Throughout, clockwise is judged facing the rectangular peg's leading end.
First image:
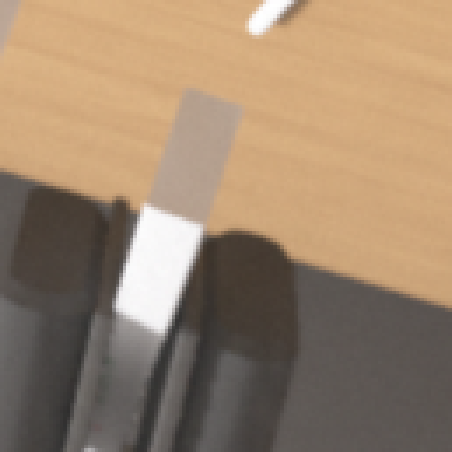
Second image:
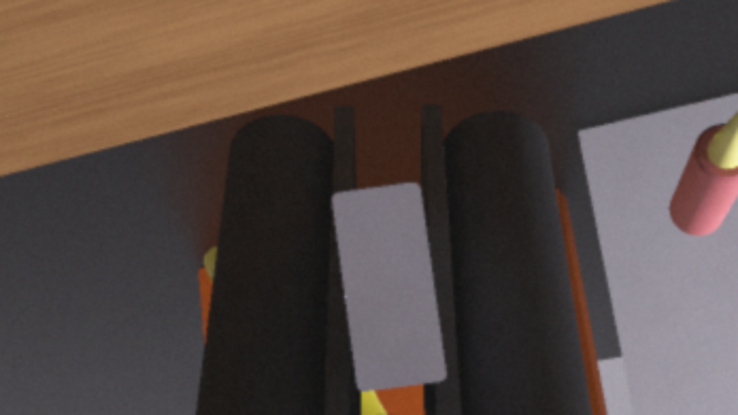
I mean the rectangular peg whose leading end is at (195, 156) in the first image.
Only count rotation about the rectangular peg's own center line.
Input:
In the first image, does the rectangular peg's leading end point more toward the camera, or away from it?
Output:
toward
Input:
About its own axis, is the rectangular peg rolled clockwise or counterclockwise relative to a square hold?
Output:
clockwise
